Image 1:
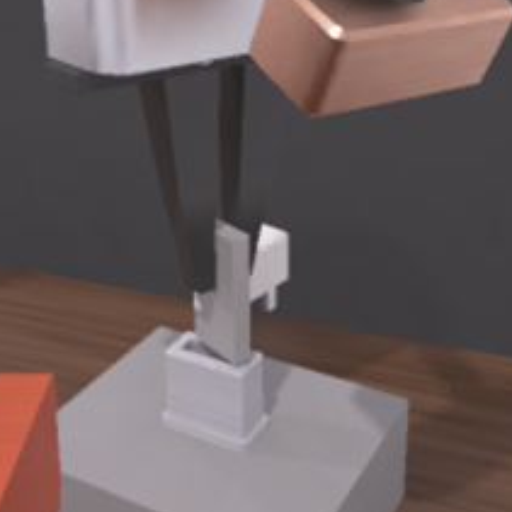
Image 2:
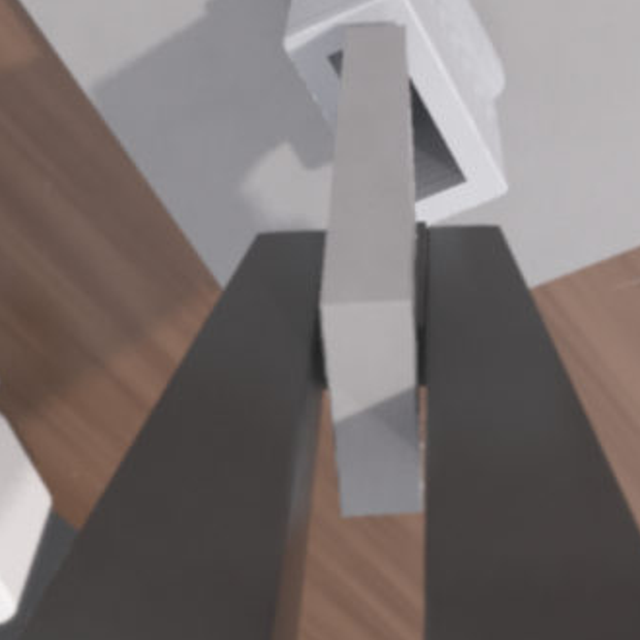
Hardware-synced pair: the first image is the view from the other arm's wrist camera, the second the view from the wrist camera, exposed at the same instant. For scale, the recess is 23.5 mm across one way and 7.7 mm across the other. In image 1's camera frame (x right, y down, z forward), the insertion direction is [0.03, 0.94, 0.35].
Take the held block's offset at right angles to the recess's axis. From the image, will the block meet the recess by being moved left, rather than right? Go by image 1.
Yes
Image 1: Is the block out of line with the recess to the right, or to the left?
right
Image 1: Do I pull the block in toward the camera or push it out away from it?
Push it out away from the camera, 1.2 mm.
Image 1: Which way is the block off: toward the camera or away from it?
Toward the camera, 1.2 mm.
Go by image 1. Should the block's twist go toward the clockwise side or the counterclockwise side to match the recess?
counterclockwise
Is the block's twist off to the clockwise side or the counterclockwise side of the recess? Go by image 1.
clockwise
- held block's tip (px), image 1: (222, 347)
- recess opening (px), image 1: (213, 351)
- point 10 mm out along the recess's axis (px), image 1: (212, 326)
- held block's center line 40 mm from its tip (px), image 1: (219, 244)
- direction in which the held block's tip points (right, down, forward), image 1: [0.03, 0.94, 0.35]
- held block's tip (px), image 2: (381, 110)
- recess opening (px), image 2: (399, 120)
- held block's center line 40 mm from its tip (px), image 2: (375, 358)
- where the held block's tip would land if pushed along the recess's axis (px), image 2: (381, 100)
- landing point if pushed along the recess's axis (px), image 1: (222, 353)
